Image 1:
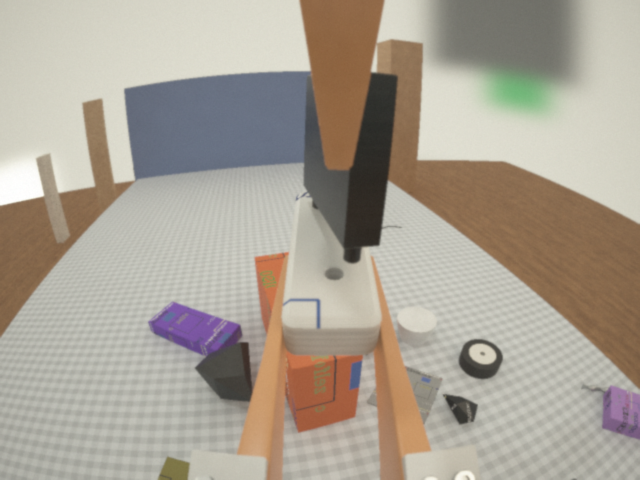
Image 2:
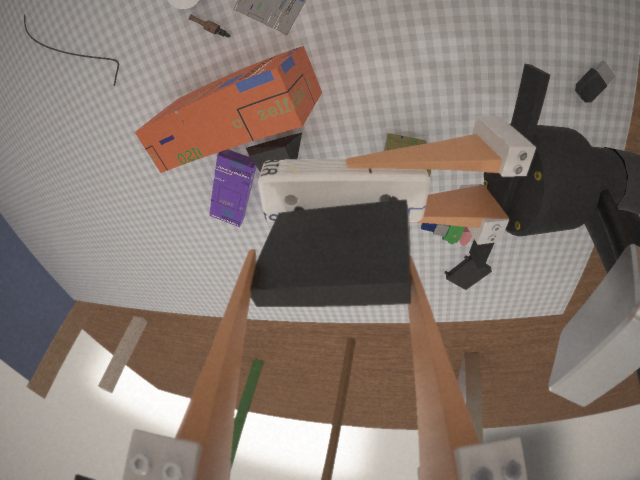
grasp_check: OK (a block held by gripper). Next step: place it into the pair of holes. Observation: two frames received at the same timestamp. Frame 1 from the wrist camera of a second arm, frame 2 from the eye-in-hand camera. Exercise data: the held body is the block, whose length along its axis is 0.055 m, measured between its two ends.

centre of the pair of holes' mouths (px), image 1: (332, 233)
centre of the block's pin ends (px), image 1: (332, 229)
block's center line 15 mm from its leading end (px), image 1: (334, 190)
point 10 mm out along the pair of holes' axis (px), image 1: (332, 210)
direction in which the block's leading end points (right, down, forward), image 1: [-0.04, 0.89, 0.45]
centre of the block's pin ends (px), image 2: (344, 205)
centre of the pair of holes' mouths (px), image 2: (338, 200)
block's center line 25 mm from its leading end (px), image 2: (337, 240)
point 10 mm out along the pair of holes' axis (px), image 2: (338, 213)
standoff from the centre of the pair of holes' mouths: 4 mm
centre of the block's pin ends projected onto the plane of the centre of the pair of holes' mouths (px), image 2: (344, 200)
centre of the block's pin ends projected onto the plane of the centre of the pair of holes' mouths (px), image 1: (332, 237)

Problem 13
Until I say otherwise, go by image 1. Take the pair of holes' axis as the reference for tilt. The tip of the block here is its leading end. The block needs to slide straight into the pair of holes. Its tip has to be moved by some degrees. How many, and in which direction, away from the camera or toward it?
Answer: 8.9 degrees, away from the camera.

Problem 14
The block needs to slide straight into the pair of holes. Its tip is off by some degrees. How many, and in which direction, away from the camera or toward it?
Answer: 8.9 degrees, toward the camera.

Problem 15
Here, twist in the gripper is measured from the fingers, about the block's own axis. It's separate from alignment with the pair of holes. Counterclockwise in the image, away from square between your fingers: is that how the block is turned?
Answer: Yes

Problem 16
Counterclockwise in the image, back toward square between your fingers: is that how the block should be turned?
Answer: No

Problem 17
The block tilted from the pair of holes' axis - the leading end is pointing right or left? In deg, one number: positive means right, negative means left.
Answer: -2.1

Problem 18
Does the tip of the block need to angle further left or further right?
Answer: Further right

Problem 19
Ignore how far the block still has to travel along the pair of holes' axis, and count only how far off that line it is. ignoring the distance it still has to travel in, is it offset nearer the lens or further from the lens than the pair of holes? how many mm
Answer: nearer the lens, 3 mm

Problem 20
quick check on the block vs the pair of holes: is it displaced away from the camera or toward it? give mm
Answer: toward the camera, 3 mm

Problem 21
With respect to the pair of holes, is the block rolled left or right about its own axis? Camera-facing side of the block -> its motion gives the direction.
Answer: right

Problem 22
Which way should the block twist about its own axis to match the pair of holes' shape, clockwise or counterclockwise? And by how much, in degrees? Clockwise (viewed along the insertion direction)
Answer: 13.2 degrees clockwise
